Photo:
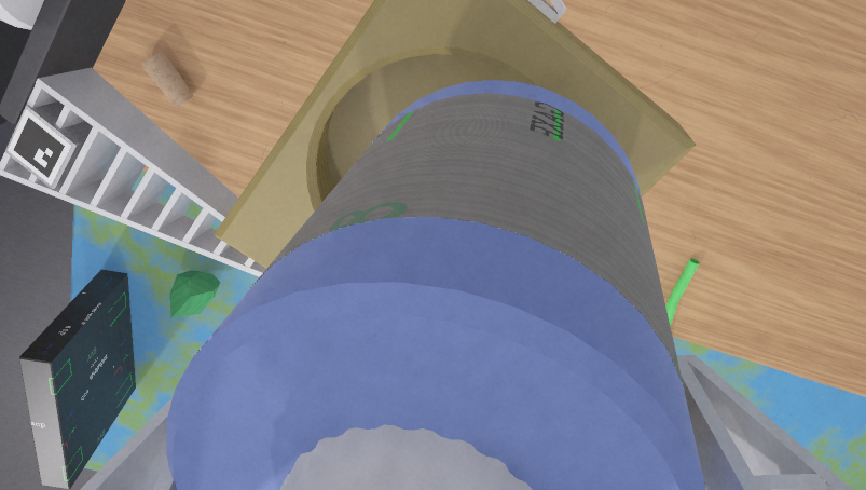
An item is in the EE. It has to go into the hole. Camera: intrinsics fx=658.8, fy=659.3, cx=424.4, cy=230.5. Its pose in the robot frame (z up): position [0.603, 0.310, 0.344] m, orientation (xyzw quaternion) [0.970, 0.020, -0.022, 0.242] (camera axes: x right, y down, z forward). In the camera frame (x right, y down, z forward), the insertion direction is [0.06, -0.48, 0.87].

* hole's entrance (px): x=439, y=183
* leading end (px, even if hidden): x=494, y=217
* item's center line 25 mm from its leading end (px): x=479, y=277
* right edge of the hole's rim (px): x=567, y=186
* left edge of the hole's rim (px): x=315, y=180
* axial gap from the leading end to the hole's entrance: 20 mm
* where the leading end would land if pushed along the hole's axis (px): x=492, y=178
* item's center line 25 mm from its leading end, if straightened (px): x=498, y=282

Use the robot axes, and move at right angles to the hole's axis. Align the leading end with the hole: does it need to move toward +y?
no

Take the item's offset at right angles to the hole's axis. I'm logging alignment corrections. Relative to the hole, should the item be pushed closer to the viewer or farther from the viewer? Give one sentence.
It should be pushed farther from the viewer.

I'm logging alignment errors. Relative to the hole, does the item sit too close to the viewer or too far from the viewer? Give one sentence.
It sits too close to the viewer.

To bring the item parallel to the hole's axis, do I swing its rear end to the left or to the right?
right

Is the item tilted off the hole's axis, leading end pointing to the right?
yes

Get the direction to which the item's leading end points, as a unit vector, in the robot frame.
[0.15, -0.02, -0.99]

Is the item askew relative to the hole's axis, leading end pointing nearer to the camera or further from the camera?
further

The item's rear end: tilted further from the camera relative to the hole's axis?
no

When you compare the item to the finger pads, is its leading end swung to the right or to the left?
right

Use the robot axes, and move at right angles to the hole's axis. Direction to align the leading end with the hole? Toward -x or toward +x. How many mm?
12 mm -x

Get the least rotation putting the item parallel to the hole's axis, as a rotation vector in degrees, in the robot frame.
[2, 8, 0]
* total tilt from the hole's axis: 8 degrees
